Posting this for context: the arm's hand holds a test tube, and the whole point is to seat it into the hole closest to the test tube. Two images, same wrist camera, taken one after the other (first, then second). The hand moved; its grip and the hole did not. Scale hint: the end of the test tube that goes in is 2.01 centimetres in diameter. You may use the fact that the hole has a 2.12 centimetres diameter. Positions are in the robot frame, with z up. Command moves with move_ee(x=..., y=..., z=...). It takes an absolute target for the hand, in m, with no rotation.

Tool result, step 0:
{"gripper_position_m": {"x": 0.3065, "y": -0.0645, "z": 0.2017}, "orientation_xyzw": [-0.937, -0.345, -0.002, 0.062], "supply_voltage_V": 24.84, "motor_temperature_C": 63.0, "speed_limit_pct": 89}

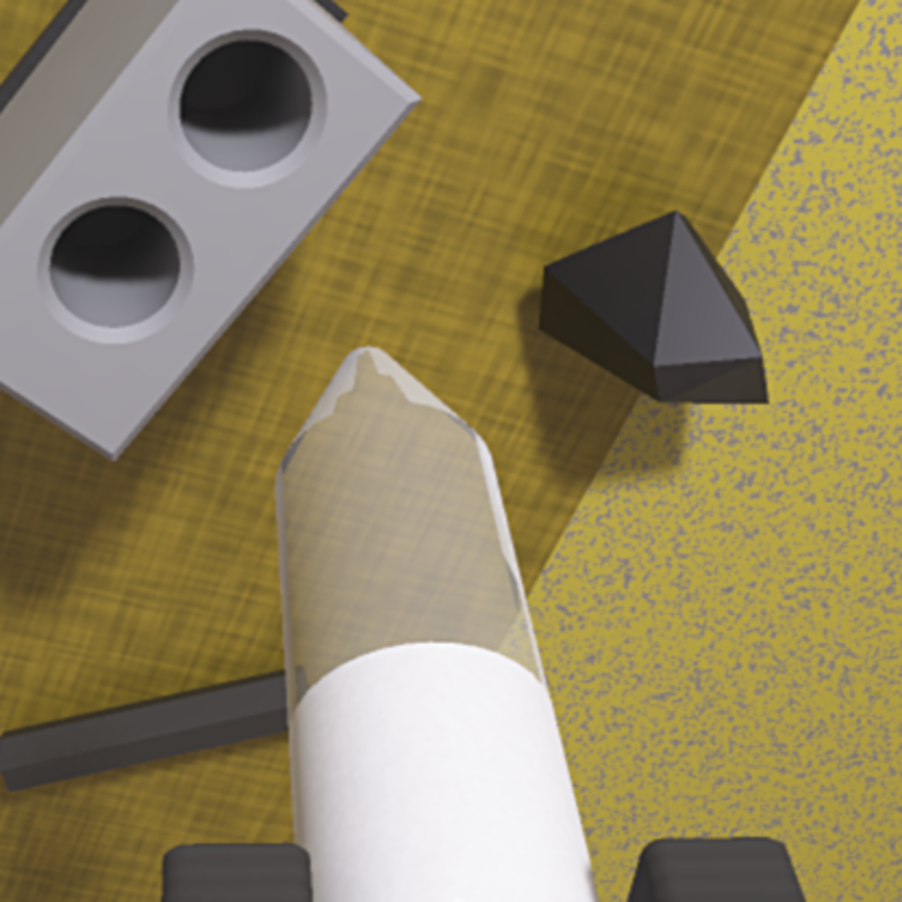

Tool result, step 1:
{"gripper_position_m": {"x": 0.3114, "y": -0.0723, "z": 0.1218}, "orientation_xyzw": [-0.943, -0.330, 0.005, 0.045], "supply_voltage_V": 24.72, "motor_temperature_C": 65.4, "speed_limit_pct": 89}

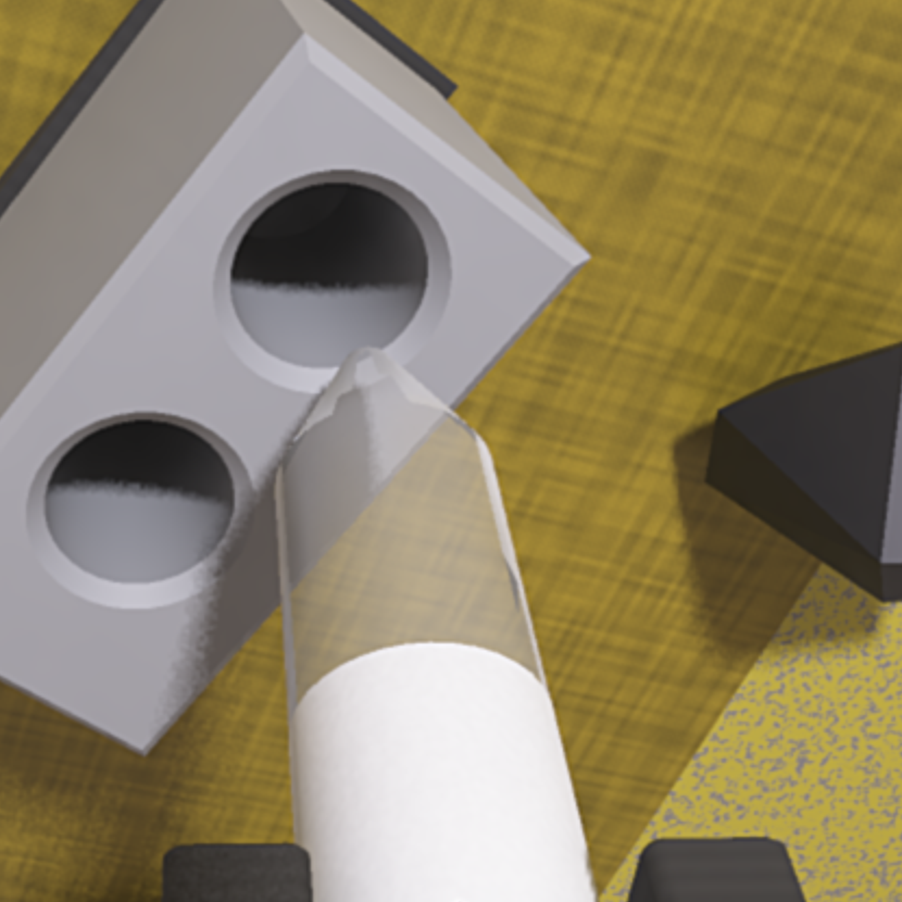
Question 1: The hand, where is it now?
{"x": 0.3114, "y": -0.0723, "z": 0.1218}
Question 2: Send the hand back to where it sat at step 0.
move_ee(x=0.3065, y=-0.0645, z=0.2017)
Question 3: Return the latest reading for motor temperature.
65.4 C
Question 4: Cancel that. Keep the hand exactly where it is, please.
move_ee(x=0.3114, y=-0.0723, z=0.1218)
